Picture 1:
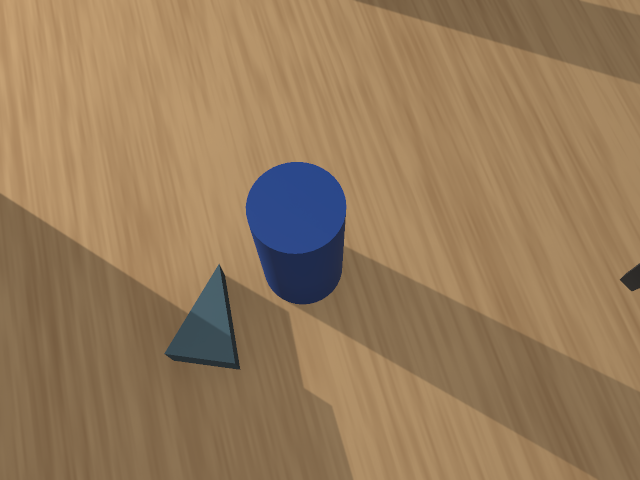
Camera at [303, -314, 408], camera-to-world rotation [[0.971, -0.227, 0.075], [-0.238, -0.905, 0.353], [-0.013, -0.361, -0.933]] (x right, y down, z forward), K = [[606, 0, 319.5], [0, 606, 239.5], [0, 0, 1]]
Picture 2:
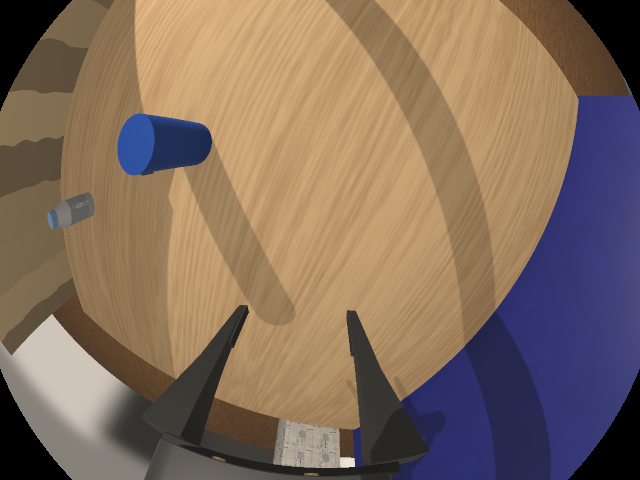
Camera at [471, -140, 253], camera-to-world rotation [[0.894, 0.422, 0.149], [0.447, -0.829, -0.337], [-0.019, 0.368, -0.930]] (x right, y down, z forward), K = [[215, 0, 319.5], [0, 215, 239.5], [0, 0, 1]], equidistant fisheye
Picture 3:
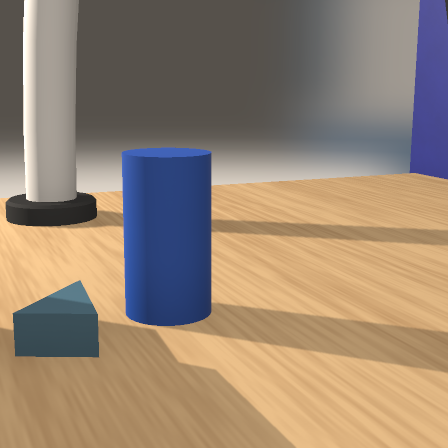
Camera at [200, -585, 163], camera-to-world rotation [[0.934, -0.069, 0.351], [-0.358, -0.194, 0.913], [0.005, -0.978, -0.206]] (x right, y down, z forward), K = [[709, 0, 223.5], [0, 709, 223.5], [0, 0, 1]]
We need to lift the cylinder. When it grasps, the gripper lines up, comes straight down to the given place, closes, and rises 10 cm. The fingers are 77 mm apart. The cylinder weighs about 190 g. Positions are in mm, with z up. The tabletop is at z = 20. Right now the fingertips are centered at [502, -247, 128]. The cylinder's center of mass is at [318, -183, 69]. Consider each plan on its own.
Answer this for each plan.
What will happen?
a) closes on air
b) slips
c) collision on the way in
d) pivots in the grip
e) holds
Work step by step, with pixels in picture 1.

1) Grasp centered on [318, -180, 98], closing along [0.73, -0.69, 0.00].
Open fingertips: [237, 187] and [356, 249]
Their height above the table: 78 mm
Way in: clear.
The fingers overlap it by 20 mm from their tips.
Width at the pads: 52 mm
Once gripped, the pads press on it head-on.
Weight: about 190 g
Center of mass: [300, 240], 1 mm horizontally from the middle of where it's gripped
The pads can hold that.
Answer: e

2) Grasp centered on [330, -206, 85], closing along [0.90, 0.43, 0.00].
Open fingertips: [273, 305] and [379, 222]
Their height above the table: 65 mm
Way in: clear.
The fingers overlap it by 33 mm from their tips.
They meet a corner or a slope.
That's too steep for friction to hold.
Answer: b

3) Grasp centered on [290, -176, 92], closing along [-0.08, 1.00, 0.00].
Open fingertips: [229, 168] and [266, 288]
Their height above the table: 72 mm
Way in: clear.
The fingers overlap it by 26 mm from their tips.
They meet a corner or a slope.
That's too steep for friction to hold.
Answer: b

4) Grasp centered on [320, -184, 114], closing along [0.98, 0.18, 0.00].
Open fingertips: [231, 239] and [364, 183]
Their height above the table: 94 mm
Way in: clear.
The fingers overlap it by 4 mm from their tips.
Width at the pads: 52 mm
Once gripped, the pads press on it head-on.
Weight: about 190 g
Center of mass: [300, 240], 1 mm horizontally from the middle of where it's gripped
The pads can hold that.
Answer: e

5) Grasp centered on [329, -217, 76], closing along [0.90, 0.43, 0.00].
Open fingertips: [277, 328] and [381, 246]
Their height above the table: 56 mm
Way in: clear.
Between the pads: nothing. They close 5 mm to the side of it.
Answer: a

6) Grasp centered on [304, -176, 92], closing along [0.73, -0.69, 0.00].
Open fingertips: [213, 190] and [330, 251]
Their height above the table: 72 mm
Way in: a finger hits the cylinder at [329, 241].
Answer: c
